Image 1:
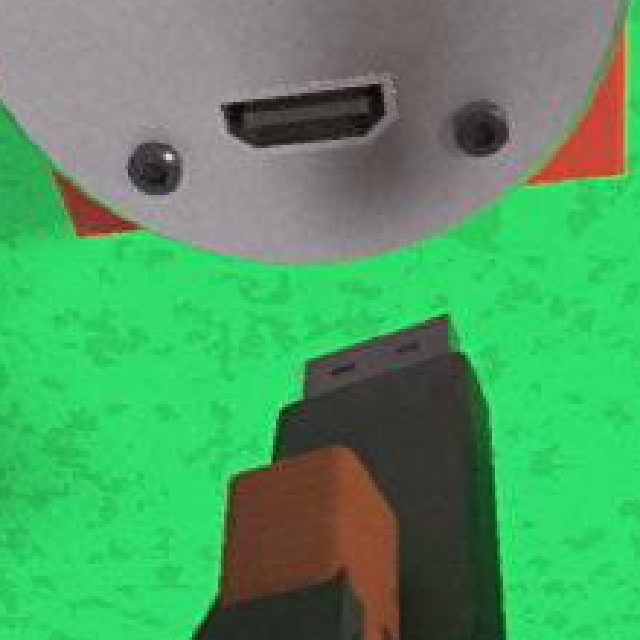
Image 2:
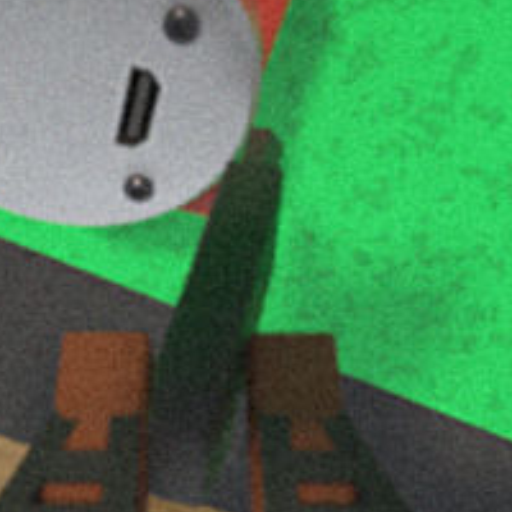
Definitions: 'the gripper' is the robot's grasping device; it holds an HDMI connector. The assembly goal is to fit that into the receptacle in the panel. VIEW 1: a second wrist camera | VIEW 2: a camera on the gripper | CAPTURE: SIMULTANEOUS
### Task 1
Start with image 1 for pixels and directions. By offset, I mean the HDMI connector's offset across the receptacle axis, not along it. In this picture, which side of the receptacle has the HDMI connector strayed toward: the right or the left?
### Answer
It has strayed toward the right.

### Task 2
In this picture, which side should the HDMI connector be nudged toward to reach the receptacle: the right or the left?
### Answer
It should be nudged toward the left.

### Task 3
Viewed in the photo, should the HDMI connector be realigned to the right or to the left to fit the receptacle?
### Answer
Left

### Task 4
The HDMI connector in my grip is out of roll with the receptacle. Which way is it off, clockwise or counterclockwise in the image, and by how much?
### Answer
Counterclockwise, by 14°.

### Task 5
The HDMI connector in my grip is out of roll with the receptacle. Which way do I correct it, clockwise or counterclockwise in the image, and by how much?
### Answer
Clockwise, by 14°.

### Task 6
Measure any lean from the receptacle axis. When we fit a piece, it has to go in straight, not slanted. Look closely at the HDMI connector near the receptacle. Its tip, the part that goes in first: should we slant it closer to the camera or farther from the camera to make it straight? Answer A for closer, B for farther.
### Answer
A

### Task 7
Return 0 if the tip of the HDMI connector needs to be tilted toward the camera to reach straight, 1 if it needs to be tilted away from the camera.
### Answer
0

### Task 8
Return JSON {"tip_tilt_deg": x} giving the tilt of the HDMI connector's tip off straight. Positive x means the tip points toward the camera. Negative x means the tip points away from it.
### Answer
{"tip_tilt_deg": -10}

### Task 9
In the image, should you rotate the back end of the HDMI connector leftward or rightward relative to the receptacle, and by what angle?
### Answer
Rightward, 2°

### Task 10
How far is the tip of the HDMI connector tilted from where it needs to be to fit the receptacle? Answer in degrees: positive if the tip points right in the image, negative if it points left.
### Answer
+2°

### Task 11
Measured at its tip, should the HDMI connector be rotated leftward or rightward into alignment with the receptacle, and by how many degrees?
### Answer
Leftward, 2°

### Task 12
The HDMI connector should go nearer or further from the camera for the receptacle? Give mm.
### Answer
Nearer, 17 mm.
